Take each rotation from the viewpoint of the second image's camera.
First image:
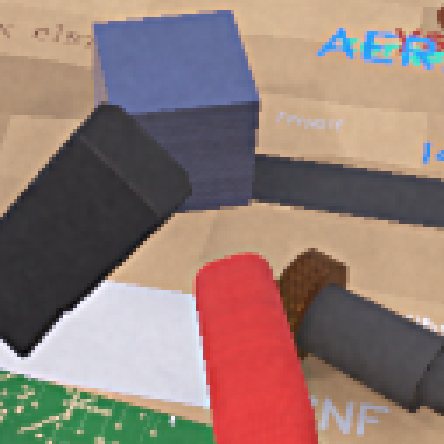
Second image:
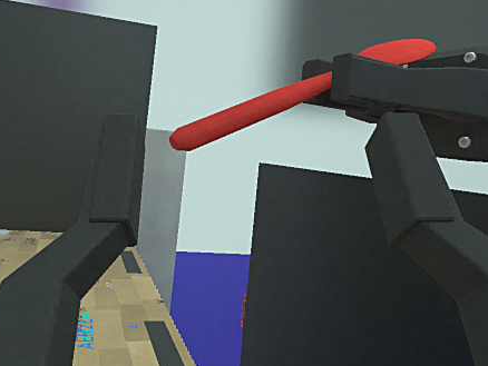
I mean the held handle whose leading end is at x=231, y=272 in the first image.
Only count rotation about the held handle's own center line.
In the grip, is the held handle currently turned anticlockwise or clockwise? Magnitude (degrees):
16° clockwise
